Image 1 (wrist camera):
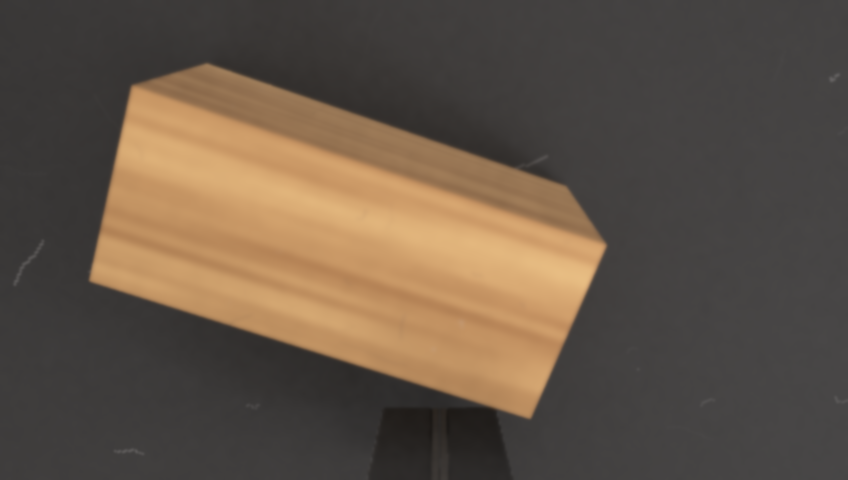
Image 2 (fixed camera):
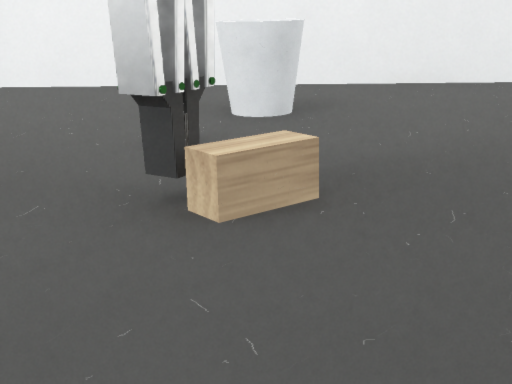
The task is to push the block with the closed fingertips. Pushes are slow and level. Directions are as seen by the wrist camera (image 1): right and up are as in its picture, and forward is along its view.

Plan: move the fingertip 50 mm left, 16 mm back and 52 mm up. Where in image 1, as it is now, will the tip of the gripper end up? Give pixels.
[139, 178]

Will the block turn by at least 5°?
Yes.

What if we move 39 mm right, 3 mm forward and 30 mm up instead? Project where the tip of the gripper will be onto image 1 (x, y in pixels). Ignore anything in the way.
[643, 300]

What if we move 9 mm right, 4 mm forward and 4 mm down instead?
[487, 476]

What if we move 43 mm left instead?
[211, 463]

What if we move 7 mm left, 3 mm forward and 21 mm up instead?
[404, 349]

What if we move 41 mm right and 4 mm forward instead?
[654, 456]
